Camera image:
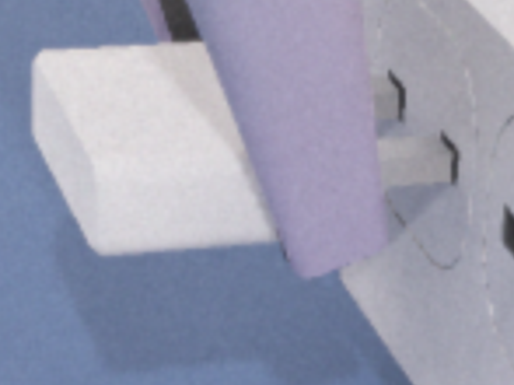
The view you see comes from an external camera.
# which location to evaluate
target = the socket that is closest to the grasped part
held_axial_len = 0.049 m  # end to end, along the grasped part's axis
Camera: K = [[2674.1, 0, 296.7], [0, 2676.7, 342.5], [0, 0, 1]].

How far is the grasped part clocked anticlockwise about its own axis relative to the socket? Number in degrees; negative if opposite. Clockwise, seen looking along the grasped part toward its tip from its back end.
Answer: 0.0

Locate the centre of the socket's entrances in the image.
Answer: [421, 126]

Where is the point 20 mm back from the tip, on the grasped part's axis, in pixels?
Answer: [278, 135]

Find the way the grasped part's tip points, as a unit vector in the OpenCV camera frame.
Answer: [0.96, -0.09, 0.27]

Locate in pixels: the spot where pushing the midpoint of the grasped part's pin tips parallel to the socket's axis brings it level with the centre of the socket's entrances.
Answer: [421, 126]

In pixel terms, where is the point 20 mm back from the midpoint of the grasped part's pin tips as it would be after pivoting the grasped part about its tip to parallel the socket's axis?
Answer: [278, 135]
